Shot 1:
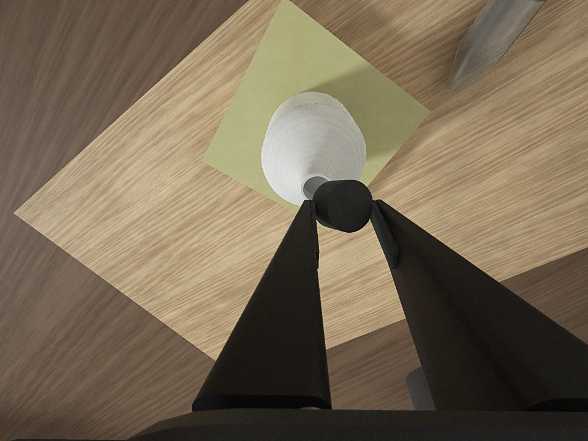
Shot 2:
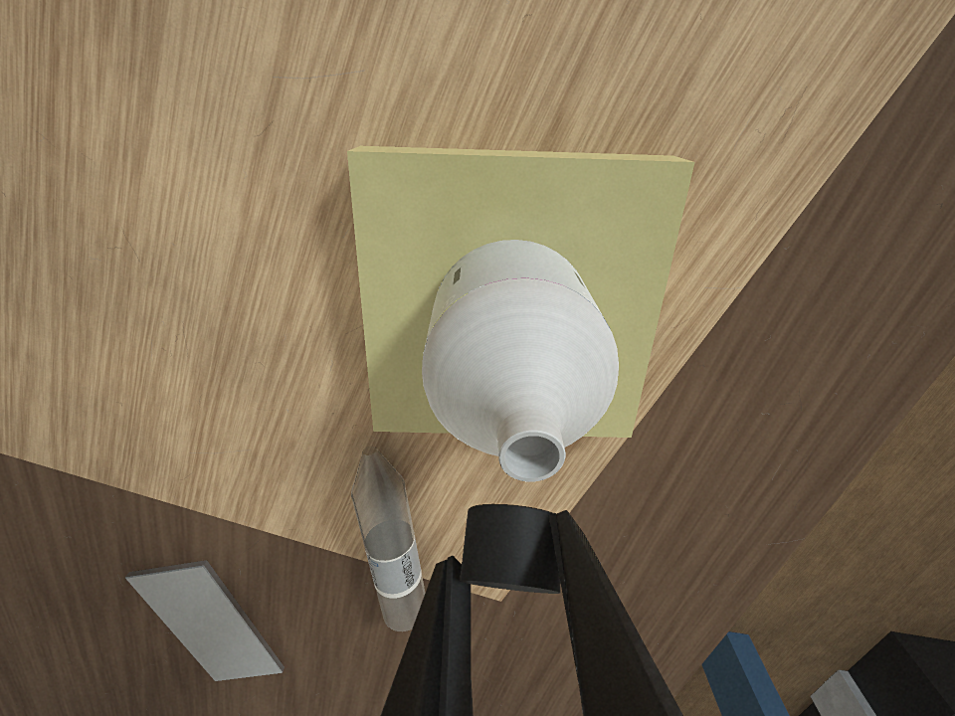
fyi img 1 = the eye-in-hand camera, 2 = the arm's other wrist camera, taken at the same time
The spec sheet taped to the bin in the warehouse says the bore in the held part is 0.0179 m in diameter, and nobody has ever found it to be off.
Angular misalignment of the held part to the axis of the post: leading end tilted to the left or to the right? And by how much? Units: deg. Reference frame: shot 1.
left, 26°
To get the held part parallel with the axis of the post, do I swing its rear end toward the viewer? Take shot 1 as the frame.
no
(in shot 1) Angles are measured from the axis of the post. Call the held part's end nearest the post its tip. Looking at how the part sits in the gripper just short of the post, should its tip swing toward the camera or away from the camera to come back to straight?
Its tip should swing 21° toward the camera.
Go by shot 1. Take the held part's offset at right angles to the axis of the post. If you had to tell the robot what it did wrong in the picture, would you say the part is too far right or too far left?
I'd say it's too far right.
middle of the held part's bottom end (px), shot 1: (333, 204)
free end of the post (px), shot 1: (317, 189)
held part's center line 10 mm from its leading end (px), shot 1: (344, 205)
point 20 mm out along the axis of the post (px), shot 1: (319, 209)
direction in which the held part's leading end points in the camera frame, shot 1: [-0.36, -0.09, 0.93]
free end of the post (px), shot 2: (532, 457)
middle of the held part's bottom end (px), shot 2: (514, 514)
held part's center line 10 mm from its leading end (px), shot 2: (511, 562)
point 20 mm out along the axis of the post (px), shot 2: (541, 520)
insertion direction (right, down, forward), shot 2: [0.00, -0.47, 0.88]
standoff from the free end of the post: 15.2 mm
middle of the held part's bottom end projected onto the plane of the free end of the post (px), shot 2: (510, 467)
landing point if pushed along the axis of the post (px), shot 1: (329, 189)
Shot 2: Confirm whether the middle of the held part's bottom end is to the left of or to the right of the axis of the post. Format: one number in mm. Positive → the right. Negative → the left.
-5.7
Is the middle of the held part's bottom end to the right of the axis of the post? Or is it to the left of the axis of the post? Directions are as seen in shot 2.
left
